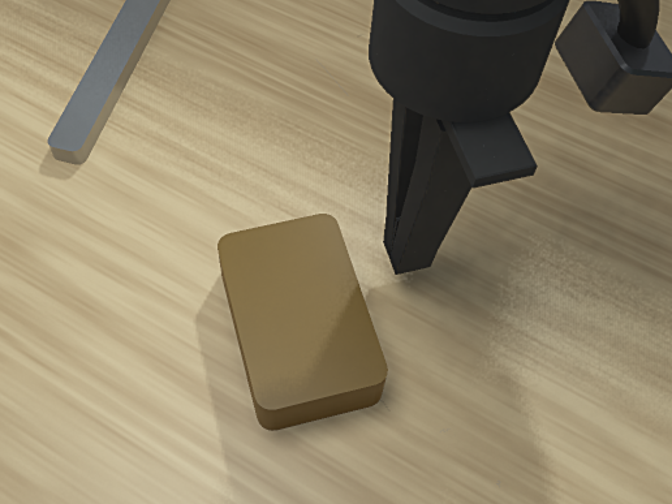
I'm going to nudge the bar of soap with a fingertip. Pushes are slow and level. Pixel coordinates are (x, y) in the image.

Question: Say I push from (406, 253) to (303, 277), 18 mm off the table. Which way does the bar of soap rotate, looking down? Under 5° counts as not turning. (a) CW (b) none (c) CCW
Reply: c
